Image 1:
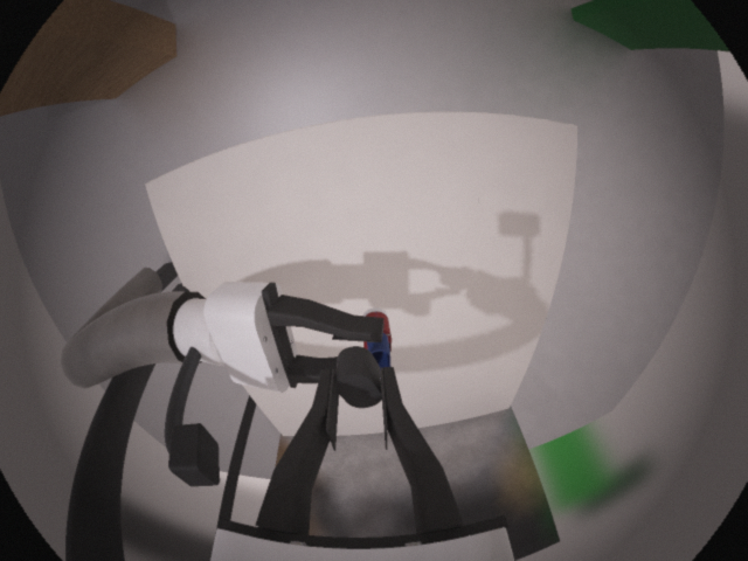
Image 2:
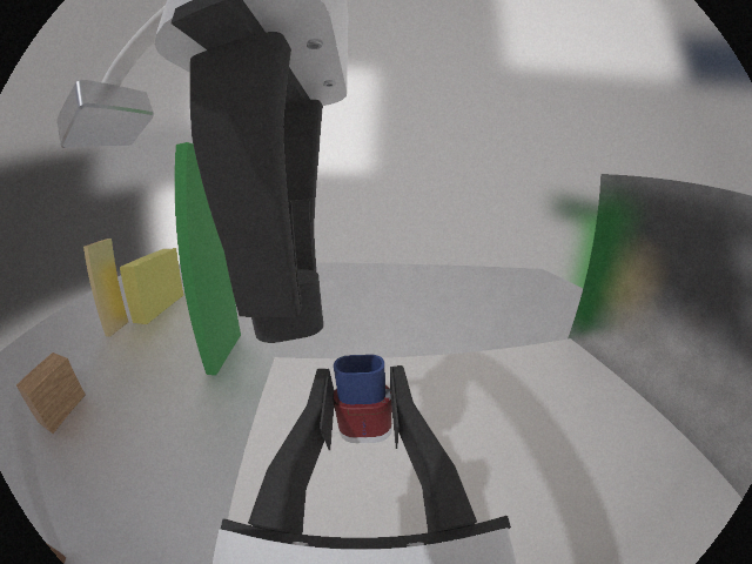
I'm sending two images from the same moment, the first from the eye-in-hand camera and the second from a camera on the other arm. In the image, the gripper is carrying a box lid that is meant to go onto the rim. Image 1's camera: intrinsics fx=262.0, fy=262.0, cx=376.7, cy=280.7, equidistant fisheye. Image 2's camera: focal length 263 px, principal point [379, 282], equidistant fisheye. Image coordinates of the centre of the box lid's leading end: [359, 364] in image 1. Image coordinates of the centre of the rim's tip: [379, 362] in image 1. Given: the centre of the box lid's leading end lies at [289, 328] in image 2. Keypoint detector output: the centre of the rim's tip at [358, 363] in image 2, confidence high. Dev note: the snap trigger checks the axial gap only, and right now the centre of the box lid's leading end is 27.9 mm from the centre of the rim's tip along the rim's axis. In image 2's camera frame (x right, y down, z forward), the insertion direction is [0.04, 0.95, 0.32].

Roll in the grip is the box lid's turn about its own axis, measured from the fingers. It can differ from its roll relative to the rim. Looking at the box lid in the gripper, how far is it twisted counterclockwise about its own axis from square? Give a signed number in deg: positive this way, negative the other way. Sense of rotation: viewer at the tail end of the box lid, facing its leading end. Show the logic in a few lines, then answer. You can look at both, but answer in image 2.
Across its leading end, its midline runs from [255, 334] to [323, 322]
Square in the fingers, that would run from [257, 328] to [323, 328]
So it's rolled about 22° counterclockwise
Answer: 22

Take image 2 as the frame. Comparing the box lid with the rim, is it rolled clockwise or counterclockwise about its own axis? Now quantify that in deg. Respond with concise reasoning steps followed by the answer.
Across its leading end, its midline runs from [255, 334] to [323, 322]
Matched to the rim, that would run from [257, 328] to [323, 328]
So it's rolled about 22° counterclockwise
Answer: Counterclockwise, 22 degrees

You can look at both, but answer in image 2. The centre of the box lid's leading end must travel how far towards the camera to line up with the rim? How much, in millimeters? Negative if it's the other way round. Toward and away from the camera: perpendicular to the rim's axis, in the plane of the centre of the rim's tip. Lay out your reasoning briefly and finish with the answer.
Image 2: leading end at [289, 328], rim at [358, 363]
Image 1: leading end at [359, 364], rim at [379, 362]
Let g be the gap along the axis, d the offset away from image 2's camera, and s the offset to the right in image 2
s ≈ -28.9 mm
In image 2 it looks 16.3 mm out along the axis: 0.81 g + 0.58 d + 0.08 s = 16.3
In image 1 it looks -11.9 mm across the axis (right is positive): 0.99 d + 0.17 s = -11.9
Solving: g = 28.0 mm, d = -7.1 mm
Answer: -7.1

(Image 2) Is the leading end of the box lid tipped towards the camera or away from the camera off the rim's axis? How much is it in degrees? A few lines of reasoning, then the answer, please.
If it were straight, the box lid would be seen about 64° from end-on
It's seen about 63° from end-on
Its tail end leans 64 - 63 = 1° towards the camera, so its leading end points away from the camera
Answer: Away, 1 degree

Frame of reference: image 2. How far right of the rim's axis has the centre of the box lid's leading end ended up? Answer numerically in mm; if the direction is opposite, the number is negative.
-28.9

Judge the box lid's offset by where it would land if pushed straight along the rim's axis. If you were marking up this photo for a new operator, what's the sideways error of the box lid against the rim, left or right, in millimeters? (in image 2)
Left, 28.9 mm

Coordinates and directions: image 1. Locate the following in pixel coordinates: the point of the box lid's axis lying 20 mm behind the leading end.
[358, 390]

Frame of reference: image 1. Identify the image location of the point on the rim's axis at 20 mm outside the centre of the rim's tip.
[381, 382]

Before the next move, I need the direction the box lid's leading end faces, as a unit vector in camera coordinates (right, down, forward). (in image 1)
[-0.05, -0.46, 0.89]

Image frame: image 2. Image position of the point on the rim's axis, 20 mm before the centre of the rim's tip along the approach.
[355, 328]

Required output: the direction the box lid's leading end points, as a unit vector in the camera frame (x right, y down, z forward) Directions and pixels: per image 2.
[0.01, 0.94, 0.33]

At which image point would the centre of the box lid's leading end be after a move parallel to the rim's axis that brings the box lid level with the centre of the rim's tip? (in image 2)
[301, 380]

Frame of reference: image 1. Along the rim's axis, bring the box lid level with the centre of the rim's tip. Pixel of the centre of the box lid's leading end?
[358, 335]

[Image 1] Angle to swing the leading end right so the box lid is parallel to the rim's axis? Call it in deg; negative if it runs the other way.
-1

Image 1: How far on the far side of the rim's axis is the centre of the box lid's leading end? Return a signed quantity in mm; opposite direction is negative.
-26.7

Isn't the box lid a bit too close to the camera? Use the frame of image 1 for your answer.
Yes

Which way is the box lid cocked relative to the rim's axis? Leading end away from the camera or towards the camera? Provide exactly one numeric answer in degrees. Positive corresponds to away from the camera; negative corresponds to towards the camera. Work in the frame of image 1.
-1

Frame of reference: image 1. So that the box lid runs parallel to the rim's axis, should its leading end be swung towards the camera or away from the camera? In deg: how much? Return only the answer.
Away, 1 degree
